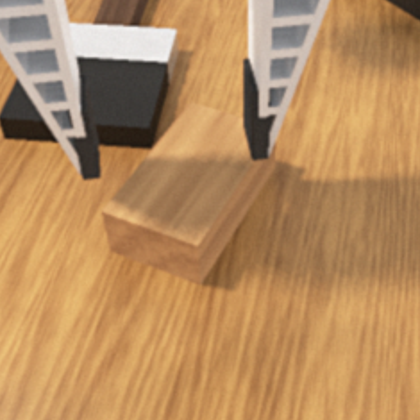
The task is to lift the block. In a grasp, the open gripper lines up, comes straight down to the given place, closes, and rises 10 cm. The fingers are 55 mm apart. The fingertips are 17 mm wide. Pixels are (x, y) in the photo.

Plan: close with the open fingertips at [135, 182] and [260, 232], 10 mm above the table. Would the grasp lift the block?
Yes.
